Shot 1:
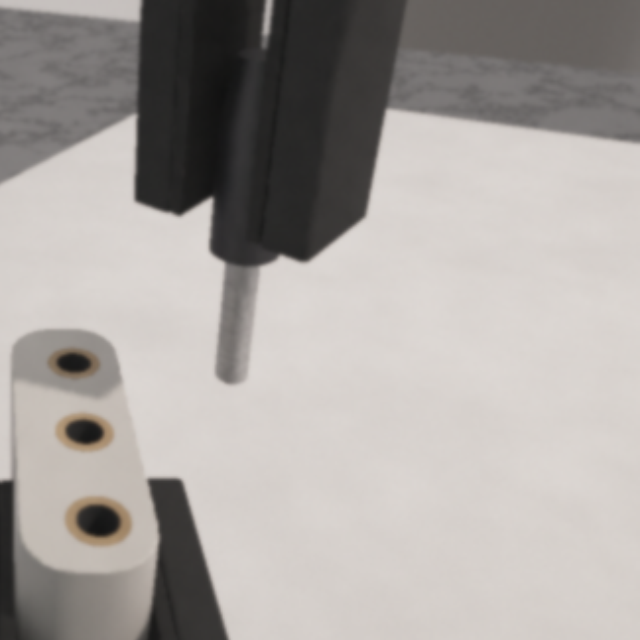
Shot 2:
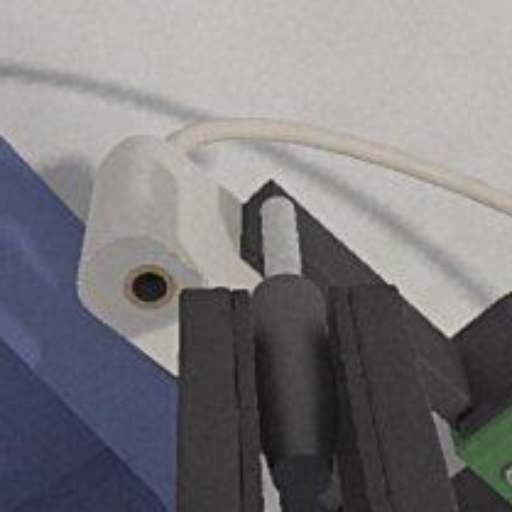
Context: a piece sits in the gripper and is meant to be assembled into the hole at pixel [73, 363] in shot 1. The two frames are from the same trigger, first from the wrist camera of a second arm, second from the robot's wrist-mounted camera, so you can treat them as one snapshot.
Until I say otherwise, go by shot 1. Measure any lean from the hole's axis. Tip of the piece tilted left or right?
Right
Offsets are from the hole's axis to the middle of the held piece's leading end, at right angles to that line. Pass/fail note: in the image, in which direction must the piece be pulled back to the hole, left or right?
Left
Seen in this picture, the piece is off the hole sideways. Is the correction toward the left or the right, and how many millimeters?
Toward the left, 19 mm
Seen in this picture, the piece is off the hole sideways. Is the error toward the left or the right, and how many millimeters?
Toward the right, 19 mm
